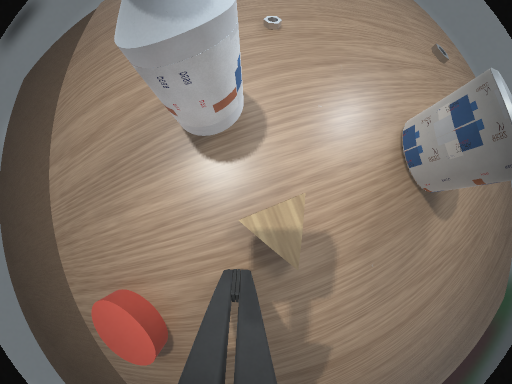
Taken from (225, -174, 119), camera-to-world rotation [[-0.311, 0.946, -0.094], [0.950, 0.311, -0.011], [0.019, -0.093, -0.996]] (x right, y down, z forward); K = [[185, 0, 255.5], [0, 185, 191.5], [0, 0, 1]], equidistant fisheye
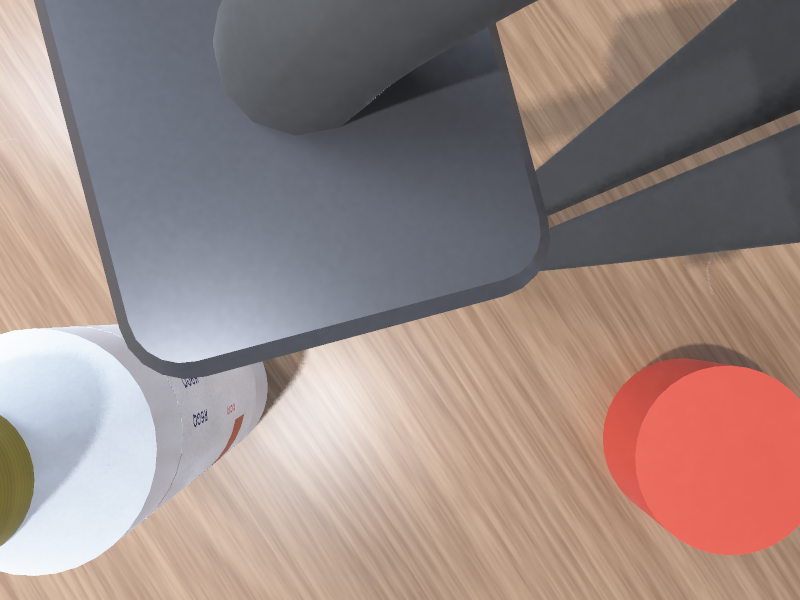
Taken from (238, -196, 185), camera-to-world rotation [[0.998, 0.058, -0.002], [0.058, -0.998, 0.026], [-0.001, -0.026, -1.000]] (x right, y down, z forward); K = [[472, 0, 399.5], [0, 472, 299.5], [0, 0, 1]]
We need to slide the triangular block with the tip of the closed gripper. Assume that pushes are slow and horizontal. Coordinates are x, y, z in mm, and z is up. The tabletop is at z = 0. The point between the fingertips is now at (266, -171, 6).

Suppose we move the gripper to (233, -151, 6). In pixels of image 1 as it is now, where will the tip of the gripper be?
(284, 233)

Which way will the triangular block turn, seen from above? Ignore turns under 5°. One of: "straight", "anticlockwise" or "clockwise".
anticlockwise

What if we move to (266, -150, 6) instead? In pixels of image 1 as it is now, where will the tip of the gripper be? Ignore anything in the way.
(268, 281)

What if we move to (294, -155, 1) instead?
(248, 310)

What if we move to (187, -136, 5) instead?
(326, 171)

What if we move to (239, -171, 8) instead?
(250, 233)
